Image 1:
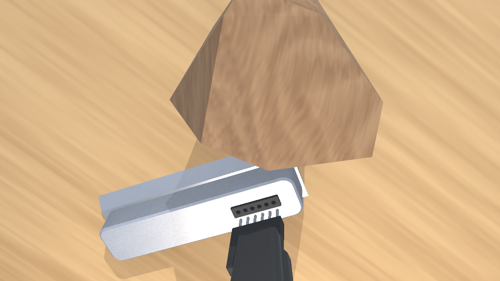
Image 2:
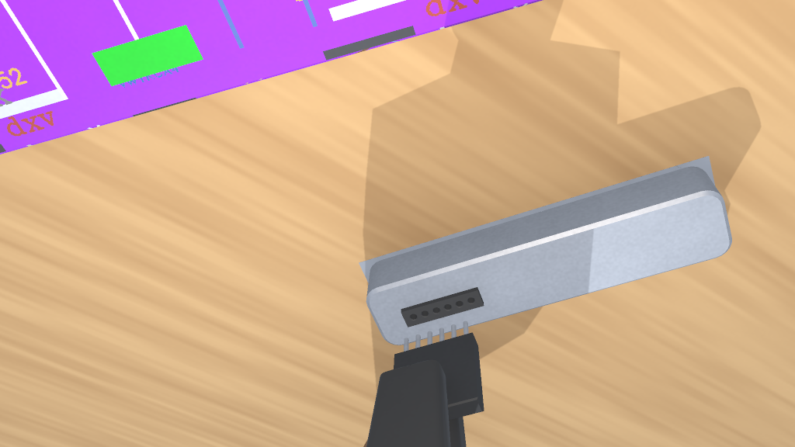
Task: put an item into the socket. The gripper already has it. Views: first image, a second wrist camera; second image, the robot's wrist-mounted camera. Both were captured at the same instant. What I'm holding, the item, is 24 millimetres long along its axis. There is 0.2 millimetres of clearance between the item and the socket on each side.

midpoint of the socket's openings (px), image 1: [255, 207]
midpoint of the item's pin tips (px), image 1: [259, 214]
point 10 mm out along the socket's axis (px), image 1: [254, 226]
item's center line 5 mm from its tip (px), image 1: [258, 224]
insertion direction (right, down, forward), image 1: [0.06, -0.48, 0.87]
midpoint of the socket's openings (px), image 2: [442, 309]
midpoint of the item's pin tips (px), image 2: [435, 331]
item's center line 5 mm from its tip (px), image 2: [436, 347]
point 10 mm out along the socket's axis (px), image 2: [442, 339]
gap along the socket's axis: 5.8 mm
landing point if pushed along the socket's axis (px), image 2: [435, 314]
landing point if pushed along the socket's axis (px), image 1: [259, 204]

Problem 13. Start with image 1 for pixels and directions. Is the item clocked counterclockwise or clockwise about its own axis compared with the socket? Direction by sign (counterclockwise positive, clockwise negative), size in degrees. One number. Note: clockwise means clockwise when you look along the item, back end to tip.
0

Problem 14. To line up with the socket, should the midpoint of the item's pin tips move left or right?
left

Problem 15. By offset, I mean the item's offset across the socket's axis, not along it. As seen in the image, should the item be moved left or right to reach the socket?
Left

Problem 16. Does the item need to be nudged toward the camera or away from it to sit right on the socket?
Away from it

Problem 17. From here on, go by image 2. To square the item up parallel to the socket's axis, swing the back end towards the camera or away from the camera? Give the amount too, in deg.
towards, 1 degree
